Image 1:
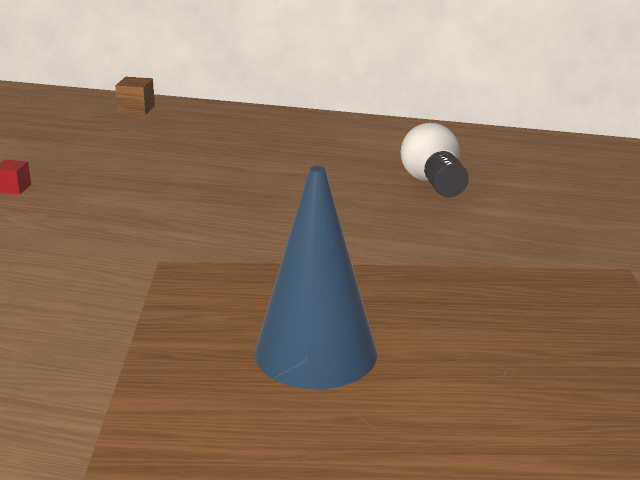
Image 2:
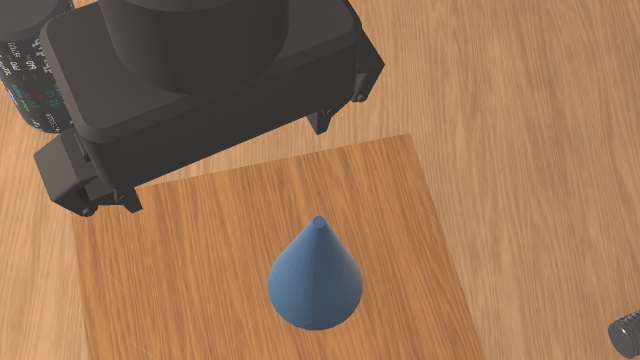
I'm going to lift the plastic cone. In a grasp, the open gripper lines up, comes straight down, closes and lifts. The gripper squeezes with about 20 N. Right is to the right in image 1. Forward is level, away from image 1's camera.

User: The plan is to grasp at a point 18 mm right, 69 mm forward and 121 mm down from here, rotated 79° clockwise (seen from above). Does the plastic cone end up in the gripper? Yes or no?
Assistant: No
